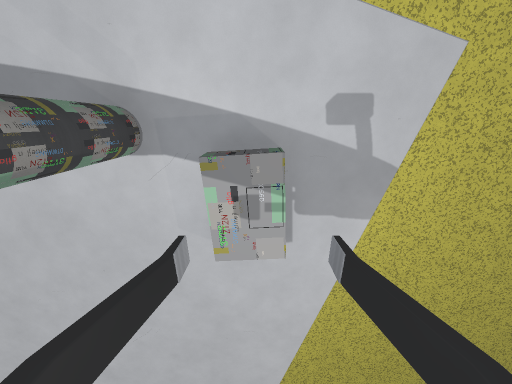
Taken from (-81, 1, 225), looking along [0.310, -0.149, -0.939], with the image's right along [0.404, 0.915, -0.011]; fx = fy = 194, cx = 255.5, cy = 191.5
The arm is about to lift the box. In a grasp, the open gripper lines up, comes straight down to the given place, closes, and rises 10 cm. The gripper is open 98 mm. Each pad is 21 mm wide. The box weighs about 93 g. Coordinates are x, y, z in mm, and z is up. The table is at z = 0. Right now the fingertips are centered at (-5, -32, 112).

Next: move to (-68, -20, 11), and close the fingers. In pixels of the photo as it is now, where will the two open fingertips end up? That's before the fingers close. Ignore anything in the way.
(199, 141) and (290, 140)

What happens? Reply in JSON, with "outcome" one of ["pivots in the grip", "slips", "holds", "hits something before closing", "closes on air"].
{"outcome": "slips"}

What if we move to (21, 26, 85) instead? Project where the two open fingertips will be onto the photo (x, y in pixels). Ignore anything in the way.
(275, 229) and (396, 229)

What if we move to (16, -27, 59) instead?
(221, 229) and (321, 229)
